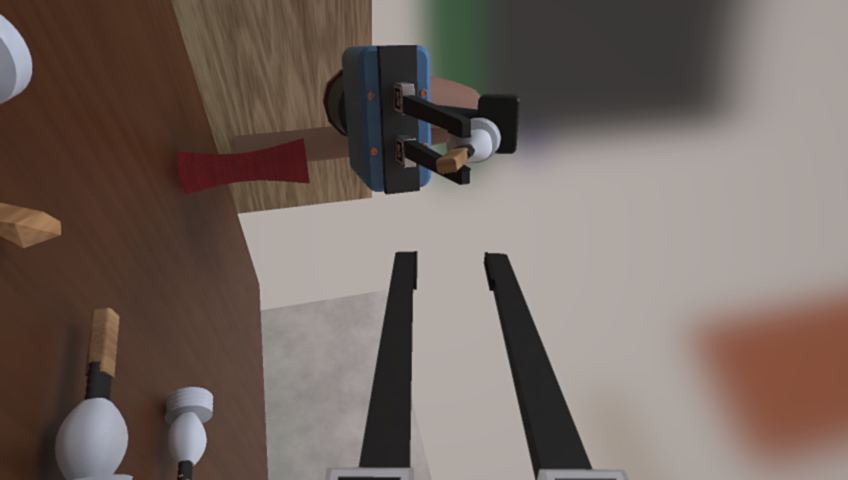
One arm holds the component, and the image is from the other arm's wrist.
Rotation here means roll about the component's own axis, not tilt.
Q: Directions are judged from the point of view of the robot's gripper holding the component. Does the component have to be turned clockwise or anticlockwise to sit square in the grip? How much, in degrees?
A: anticlockwise, 10°
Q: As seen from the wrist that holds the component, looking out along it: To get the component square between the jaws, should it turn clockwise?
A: no
